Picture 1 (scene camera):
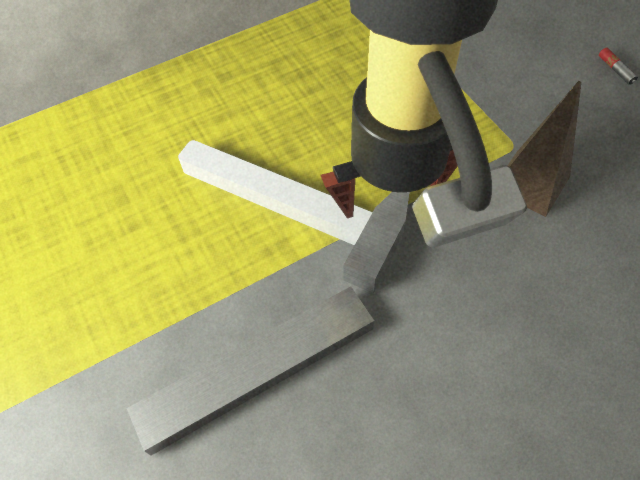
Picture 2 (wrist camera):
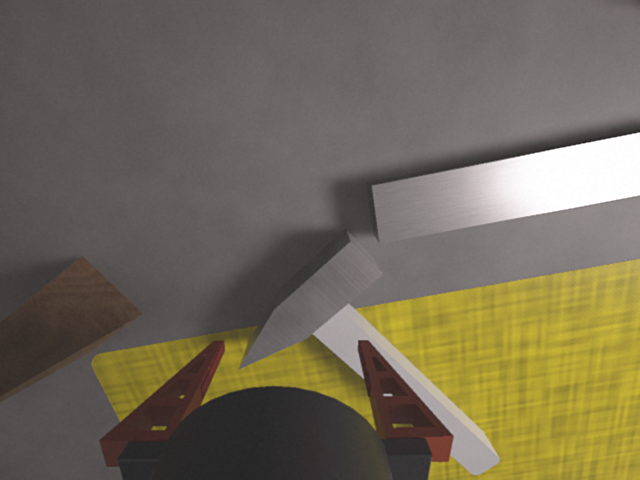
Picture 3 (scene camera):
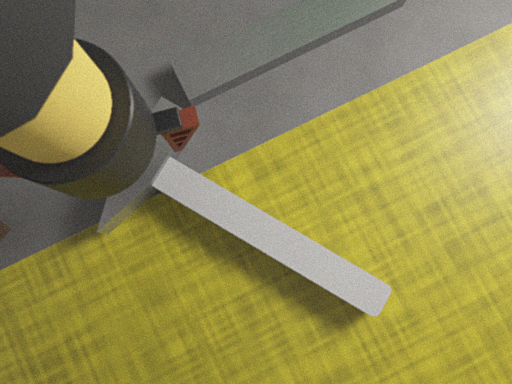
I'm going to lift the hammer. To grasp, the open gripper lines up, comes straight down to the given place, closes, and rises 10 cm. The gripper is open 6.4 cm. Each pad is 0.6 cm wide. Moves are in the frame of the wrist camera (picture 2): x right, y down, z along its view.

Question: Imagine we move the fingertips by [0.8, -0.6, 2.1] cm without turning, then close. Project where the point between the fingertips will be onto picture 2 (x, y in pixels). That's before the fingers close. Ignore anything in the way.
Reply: [310, 319]

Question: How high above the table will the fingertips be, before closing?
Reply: 2.8 cm

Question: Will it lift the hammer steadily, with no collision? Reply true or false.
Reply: false
